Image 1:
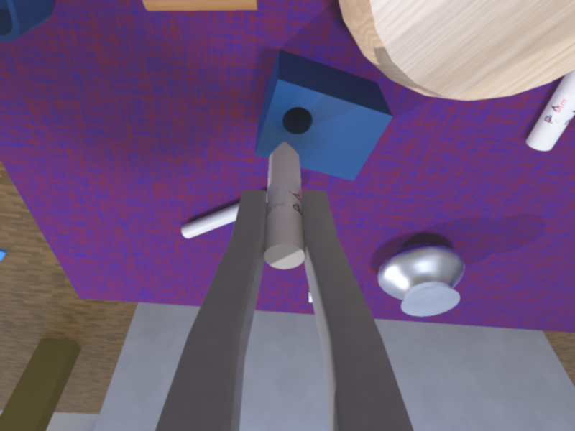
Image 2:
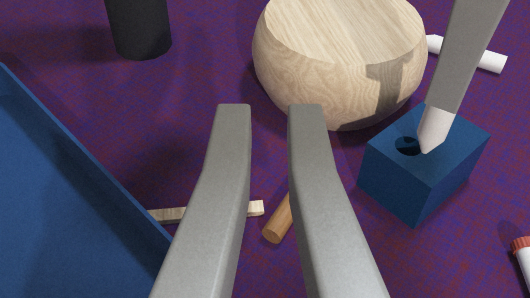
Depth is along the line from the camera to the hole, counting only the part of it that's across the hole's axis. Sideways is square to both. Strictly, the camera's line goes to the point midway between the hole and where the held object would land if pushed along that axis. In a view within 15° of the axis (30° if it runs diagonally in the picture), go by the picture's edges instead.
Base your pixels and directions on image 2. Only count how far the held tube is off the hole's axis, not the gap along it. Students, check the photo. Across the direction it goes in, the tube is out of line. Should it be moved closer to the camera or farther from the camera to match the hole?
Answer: Farther
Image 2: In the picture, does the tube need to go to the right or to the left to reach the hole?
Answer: It needs to go to the left.
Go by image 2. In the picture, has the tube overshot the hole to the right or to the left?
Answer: It has overshot to the right.
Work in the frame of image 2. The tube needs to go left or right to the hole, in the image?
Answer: Left
